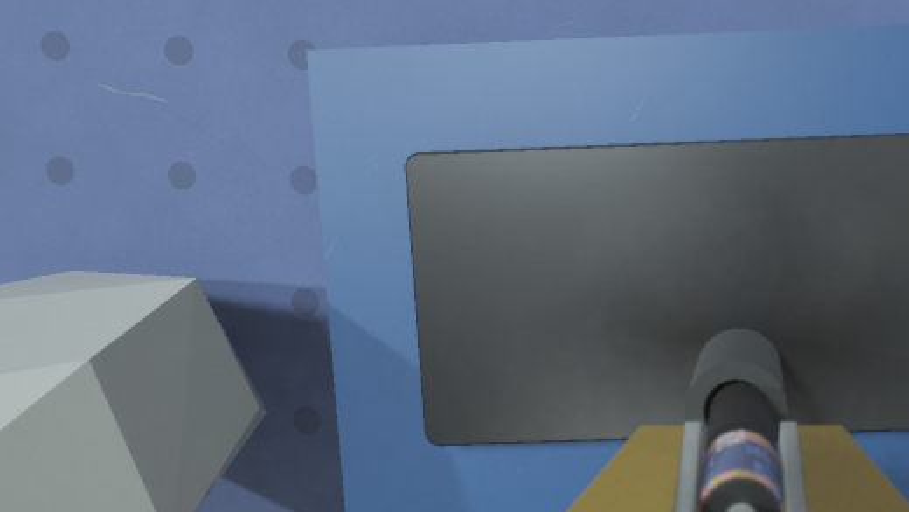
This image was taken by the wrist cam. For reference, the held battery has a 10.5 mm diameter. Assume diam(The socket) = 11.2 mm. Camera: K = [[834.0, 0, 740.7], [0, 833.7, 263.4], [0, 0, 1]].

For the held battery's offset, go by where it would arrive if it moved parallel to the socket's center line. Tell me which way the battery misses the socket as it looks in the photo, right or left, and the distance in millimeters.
Right, 0.9 millimeters
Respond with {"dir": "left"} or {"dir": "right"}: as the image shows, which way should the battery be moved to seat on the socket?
{"dir": "left"}
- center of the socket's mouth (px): (736, 411)
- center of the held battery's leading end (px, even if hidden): (741, 412)
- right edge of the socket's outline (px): (768, 413)
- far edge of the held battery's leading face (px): (739, 441)
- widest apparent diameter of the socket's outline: 65 px
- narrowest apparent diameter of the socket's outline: 64 px
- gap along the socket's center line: 0.2 mm
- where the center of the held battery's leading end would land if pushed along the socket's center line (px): (741, 412)
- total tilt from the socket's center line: 1°
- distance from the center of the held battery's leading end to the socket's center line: 0.9 mm
